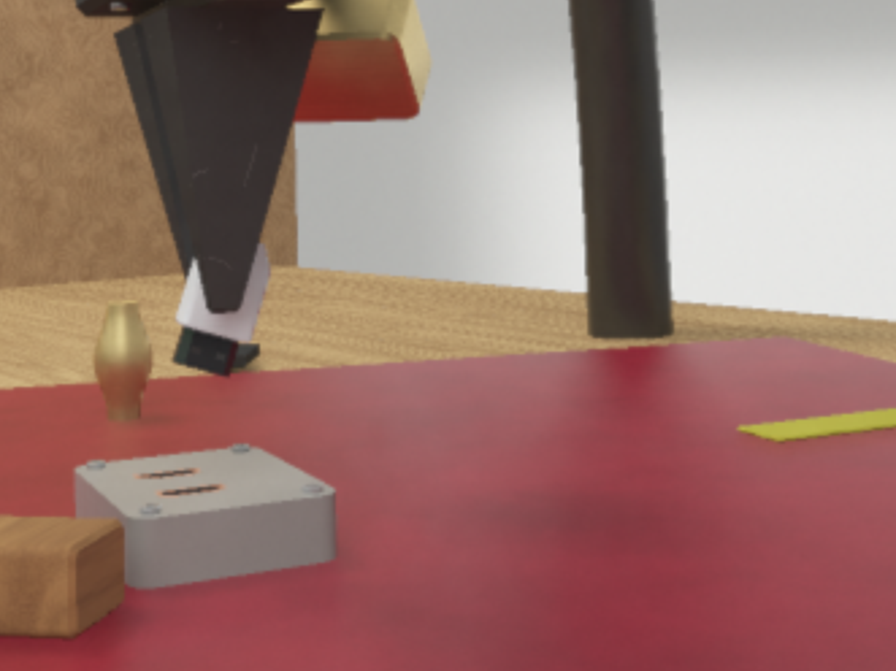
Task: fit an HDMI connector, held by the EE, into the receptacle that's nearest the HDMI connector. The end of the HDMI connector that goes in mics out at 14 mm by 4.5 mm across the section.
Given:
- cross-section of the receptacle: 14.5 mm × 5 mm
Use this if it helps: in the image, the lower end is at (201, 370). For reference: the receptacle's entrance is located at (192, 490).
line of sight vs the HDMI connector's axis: 88 degrees
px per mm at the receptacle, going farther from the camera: 0.9
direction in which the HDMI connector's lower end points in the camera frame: [-0.26, 0.94, -0.22]
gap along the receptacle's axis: 29 mm
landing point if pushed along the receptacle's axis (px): (202, 495)
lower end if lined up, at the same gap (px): (190, 367)
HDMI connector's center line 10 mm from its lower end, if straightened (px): (200, 327)

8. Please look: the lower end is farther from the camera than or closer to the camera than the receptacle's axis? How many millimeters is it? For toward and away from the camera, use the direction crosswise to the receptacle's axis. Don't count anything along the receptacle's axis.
Can't tell exactly from this view: somewhere between 16 mm closer and 3 mm closer. I'd look again from closer, or from another side.

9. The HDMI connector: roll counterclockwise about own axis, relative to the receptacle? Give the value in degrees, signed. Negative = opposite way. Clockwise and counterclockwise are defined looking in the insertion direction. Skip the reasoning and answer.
-4

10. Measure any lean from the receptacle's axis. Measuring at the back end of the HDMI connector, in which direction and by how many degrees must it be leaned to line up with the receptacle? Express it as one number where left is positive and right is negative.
+18°
